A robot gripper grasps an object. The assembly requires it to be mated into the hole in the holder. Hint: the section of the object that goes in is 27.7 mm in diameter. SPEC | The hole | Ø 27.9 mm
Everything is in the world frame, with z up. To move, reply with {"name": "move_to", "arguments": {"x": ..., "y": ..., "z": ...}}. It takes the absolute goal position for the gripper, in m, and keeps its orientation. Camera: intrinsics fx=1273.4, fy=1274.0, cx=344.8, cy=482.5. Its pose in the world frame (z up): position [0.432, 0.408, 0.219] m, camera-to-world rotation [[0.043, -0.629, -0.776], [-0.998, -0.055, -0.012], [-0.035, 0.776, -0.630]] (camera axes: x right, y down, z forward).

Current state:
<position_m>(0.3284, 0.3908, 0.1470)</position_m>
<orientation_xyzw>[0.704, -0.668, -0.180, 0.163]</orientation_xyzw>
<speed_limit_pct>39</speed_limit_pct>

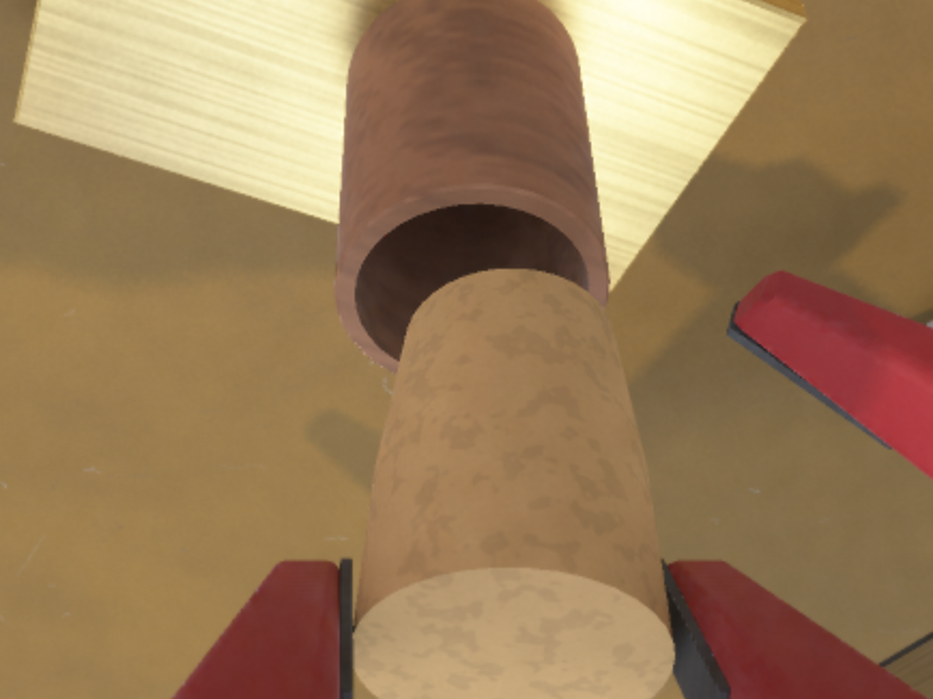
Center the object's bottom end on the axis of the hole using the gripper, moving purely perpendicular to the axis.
{"name": "move_to", "arguments": {"x": 0.3247, "y": 0.3942, "z": 0.1470}}
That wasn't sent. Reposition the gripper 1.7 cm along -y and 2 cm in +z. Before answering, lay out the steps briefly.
Now at (0.3284, 0.3908, 0.1470)
Move by (0.0000, -0.0170, 0.0200)
x: 0.3284 + 0.0000 = 0.3284
y: 0.3908 - 0.0170 = 0.3738
z: 0.1470 + 0.0200 = 0.1670
Final answer: {"name": "move_to", "arguments": {"x": 0.3284, "y": 0.3738, "z": 0.1670}}
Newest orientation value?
[0.704, -0.668, -0.180, 0.163]
